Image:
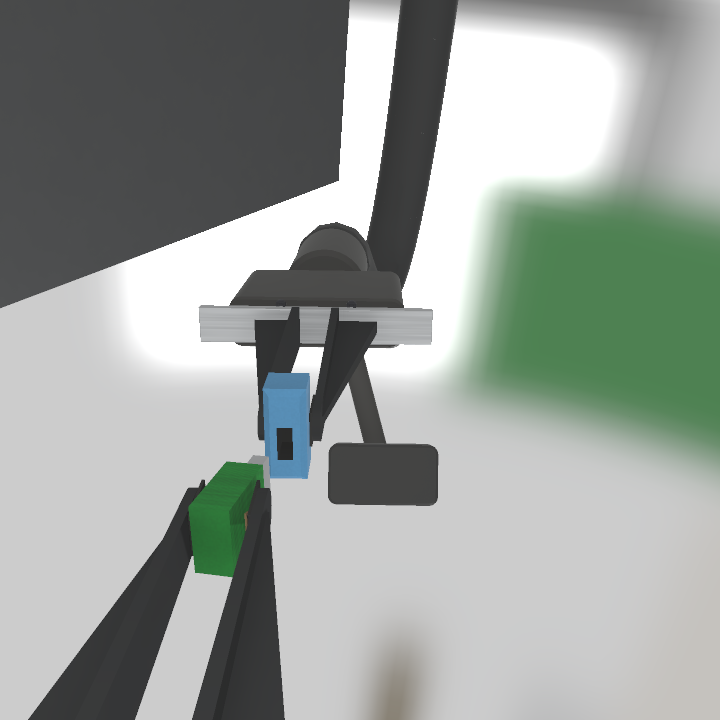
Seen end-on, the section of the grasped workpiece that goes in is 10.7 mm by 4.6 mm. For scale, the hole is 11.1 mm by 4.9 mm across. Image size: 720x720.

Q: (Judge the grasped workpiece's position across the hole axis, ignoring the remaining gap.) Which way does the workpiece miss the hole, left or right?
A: left

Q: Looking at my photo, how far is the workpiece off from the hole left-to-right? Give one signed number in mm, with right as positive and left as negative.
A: -4.3 mm

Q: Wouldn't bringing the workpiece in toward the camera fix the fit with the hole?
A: Yes

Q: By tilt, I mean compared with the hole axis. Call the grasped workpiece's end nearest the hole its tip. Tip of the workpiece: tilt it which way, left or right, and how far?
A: 11° to the left

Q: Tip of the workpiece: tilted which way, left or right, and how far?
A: 11° to the right
